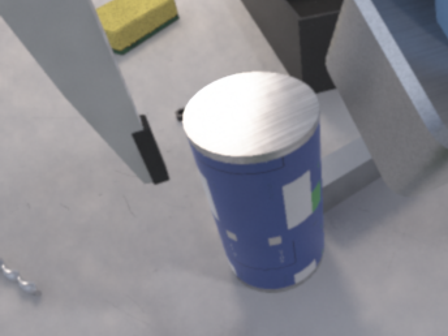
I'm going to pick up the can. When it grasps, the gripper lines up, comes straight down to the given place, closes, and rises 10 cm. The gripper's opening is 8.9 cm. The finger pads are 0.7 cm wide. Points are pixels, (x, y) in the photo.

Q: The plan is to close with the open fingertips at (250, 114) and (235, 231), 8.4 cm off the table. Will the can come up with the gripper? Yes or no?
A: Yes
